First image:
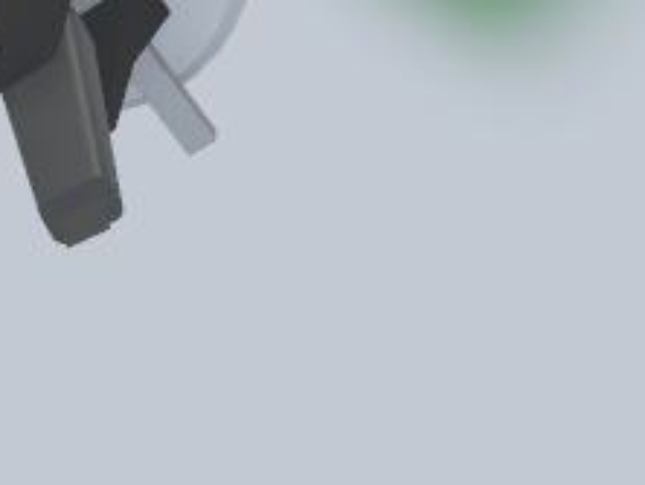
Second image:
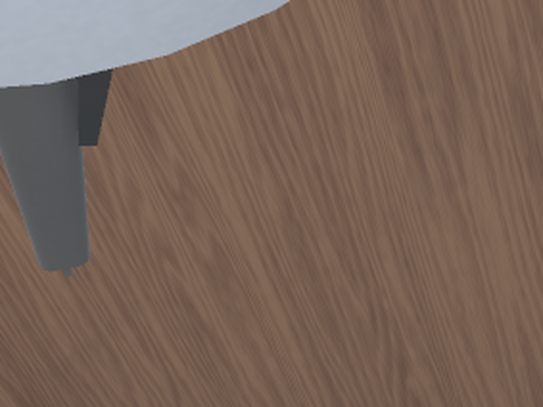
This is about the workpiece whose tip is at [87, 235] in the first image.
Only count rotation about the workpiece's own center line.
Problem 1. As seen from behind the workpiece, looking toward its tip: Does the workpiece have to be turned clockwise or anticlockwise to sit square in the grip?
clockwise

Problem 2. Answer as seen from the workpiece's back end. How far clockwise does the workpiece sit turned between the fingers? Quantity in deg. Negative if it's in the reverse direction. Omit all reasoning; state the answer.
-10

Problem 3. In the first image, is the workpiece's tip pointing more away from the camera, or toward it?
toward
